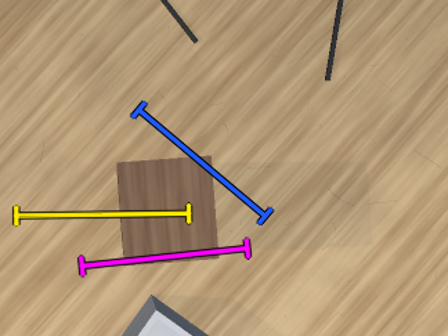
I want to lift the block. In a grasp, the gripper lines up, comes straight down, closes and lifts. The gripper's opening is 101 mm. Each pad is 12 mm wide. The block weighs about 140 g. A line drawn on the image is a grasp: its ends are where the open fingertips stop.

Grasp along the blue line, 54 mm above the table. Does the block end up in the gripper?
No.
